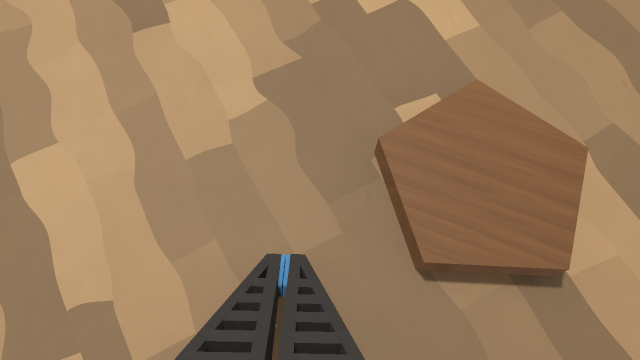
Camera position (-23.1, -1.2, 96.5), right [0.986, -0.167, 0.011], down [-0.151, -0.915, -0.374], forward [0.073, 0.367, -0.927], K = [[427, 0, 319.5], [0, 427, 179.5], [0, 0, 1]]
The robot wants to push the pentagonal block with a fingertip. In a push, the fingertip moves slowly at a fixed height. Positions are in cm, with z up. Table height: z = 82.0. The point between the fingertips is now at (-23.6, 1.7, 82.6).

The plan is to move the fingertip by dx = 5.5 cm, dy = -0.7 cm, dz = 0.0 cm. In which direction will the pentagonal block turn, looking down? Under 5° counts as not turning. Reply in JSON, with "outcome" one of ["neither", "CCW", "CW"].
{"outcome": "CCW"}

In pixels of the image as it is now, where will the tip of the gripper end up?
(452, 252)

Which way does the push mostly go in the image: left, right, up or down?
right

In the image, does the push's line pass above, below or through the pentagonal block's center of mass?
Below it

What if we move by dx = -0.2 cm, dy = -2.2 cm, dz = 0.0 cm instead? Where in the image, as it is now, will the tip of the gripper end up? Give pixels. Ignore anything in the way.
(290, 329)
